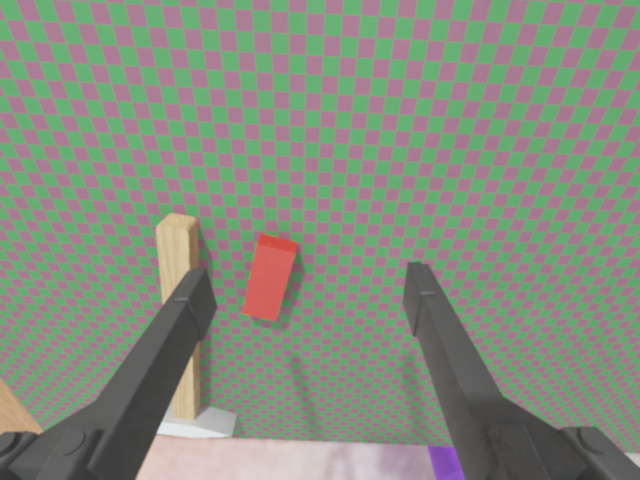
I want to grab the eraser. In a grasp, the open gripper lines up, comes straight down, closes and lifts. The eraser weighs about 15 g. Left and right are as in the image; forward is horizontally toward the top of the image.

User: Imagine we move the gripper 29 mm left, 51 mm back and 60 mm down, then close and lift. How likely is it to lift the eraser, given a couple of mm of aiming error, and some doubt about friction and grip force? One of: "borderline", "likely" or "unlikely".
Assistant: borderline

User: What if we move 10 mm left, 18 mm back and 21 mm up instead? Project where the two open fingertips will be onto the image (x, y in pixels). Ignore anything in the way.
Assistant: [175, 361] and [382, 358]

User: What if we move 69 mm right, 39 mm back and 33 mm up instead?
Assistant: [385, 428] and [598, 427]

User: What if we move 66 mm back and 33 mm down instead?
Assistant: [250, 336] and [376, 333]

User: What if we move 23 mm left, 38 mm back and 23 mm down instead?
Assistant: [196, 314] and [340, 311]

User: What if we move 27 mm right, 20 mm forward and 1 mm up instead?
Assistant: [276, 248] and [489, 242]

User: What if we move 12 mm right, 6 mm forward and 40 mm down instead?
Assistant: [258, 228] and [411, 223]
